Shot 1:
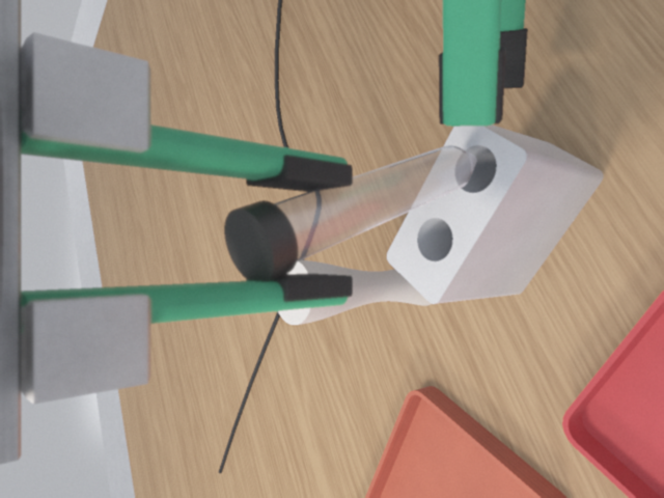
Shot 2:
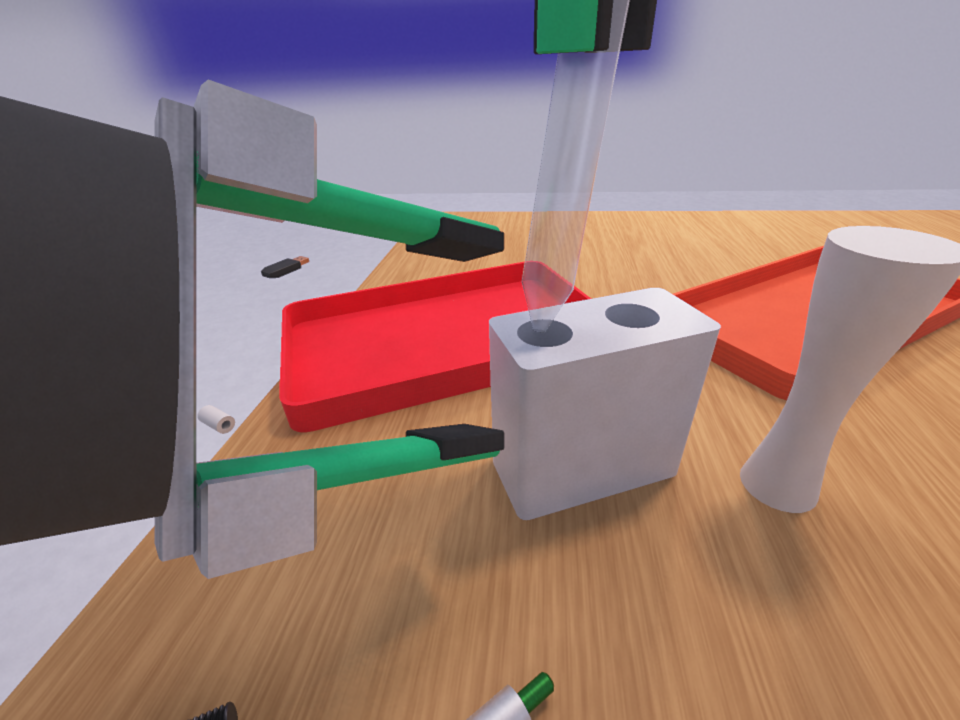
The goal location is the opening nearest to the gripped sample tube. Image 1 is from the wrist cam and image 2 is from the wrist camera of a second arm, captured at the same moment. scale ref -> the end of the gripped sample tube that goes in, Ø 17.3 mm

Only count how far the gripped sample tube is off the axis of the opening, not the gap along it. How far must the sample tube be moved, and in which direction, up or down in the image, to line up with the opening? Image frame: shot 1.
3.5 mm down
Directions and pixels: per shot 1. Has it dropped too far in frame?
No
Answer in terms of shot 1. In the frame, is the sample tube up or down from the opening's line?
It's up from the line in the frame.
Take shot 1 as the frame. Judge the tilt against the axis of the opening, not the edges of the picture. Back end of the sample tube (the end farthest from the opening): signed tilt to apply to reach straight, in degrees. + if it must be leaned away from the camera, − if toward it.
8°
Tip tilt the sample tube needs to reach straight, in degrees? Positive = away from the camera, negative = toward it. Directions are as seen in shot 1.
-8°
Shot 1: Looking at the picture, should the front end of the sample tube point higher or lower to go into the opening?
lower
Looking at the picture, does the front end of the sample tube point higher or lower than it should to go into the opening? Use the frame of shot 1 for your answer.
higher
